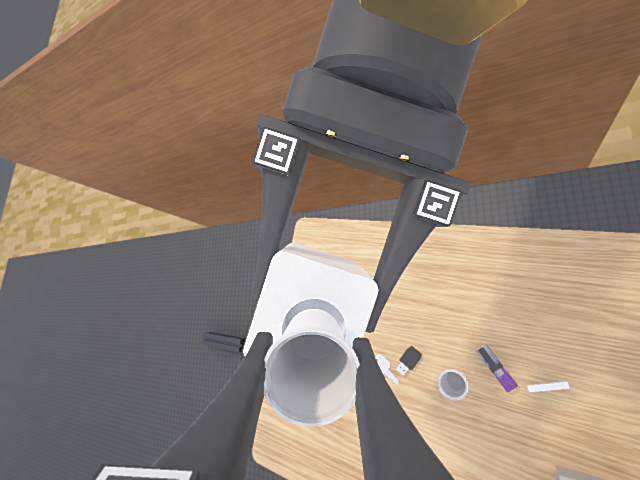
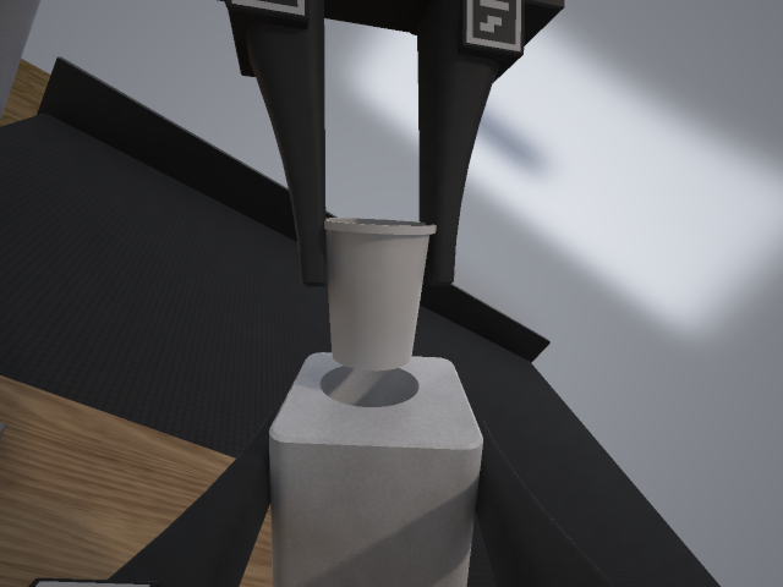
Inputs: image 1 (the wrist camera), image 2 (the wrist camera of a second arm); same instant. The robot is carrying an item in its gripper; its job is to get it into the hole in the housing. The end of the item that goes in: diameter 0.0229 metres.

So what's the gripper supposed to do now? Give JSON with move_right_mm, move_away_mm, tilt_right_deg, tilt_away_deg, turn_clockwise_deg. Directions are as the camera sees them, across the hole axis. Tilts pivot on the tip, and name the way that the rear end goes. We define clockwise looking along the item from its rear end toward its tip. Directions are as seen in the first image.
{"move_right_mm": 0.0, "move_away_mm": 1.2, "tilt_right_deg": 0, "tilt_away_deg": 0, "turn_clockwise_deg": 0}
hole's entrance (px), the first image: [313, 330]
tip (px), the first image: [313, 335]
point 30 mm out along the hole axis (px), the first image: [312, 358]
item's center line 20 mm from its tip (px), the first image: [312, 354]
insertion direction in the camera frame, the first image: [0.00, -0.06, 1.00]
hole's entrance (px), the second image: [369, 382]
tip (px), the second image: [372, 354]
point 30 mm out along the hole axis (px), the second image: [374, 283]
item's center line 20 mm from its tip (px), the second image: [374, 286]
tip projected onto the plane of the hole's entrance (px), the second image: [370, 384]
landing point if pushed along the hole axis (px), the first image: [314, 328]
